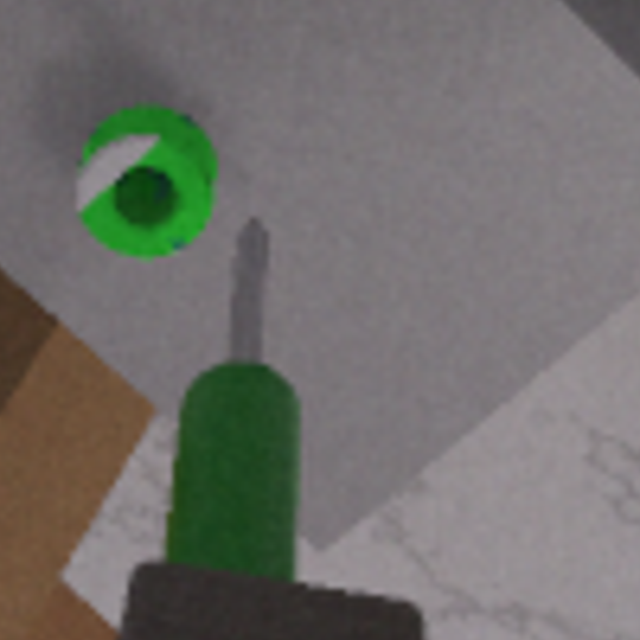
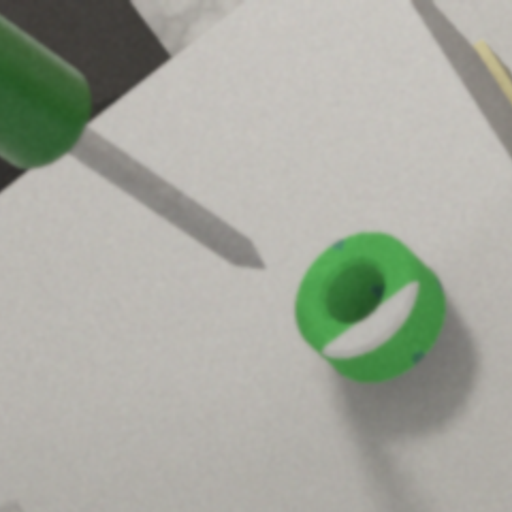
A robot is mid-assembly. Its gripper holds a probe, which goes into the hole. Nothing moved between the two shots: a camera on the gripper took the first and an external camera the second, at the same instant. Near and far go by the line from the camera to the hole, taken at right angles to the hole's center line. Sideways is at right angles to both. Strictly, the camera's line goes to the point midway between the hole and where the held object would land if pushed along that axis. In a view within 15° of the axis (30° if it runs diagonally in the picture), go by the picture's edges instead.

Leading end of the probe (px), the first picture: (254, 218)
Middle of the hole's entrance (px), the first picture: (144, 199)
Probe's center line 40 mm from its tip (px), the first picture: (234, 497)
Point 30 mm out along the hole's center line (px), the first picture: (107, 430)
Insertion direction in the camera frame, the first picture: [-0.02, -0.29, 0.96]
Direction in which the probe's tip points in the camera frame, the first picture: [-0.03, -0.20, 0.98]
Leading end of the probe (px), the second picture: (264, 268)
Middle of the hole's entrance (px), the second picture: (353, 291)
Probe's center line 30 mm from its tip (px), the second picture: (45, 117)
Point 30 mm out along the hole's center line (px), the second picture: (150, 104)
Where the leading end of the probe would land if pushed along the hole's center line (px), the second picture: (265, 269)
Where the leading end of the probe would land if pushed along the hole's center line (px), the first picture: (254, 217)

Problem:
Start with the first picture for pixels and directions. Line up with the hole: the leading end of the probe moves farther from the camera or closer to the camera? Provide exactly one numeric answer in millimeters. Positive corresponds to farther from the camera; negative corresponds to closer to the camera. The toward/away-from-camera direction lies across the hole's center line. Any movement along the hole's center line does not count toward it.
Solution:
-0.6

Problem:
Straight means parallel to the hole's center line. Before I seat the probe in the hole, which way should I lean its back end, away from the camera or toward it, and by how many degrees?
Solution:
Away from the camera, by 5 degrees.

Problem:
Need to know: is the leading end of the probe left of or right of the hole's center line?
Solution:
Right

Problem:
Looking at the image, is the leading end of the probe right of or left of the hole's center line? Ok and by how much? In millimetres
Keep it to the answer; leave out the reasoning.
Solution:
Right, 8.4 mm
